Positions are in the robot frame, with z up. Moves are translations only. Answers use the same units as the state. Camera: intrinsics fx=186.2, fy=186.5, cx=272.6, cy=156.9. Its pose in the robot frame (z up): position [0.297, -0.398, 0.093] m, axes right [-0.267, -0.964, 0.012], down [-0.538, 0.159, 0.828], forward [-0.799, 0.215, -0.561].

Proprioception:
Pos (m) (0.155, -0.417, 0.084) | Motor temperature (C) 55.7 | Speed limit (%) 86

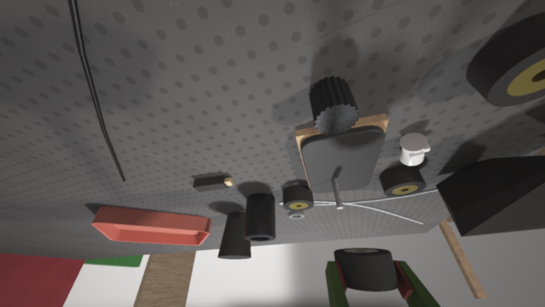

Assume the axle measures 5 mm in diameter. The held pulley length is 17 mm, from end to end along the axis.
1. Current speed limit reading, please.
86%

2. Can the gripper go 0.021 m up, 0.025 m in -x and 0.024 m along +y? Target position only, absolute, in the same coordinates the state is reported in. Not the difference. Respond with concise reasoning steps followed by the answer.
Now at (0.155, -0.417, 0.084)
Move by (-0.025, 0.024, 0.021)
x: 0.155 - 0.025 = 0.130
y: -0.417 + 0.024 = -0.393
z: 0.084 + 0.021 = 0.105
So: (0.130, -0.393, 0.105)
